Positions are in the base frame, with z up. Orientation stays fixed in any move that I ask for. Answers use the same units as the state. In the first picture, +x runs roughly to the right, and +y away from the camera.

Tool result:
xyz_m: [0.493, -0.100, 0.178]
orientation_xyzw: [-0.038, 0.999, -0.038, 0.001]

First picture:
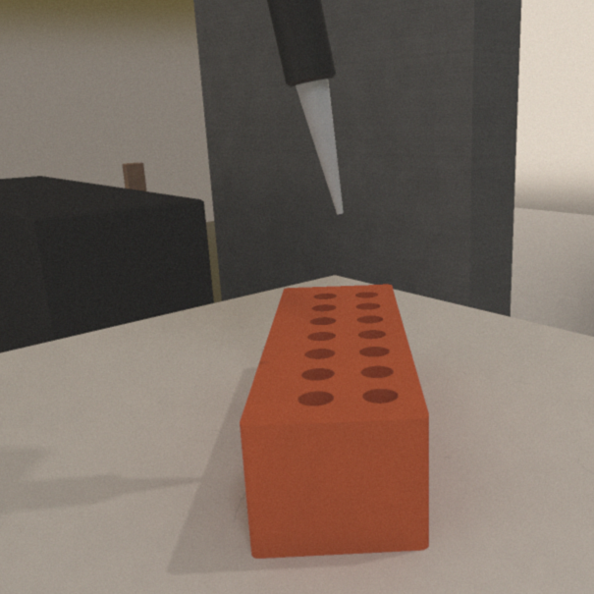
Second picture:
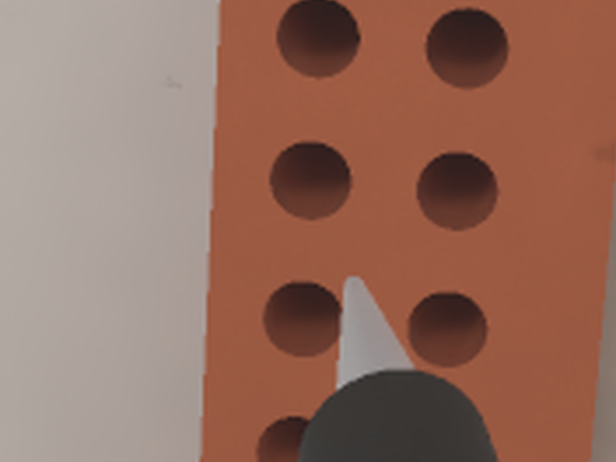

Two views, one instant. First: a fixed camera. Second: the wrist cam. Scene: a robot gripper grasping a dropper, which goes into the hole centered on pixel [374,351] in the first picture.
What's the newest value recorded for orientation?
[-0.038, 0.999, -0.038, 0.001]
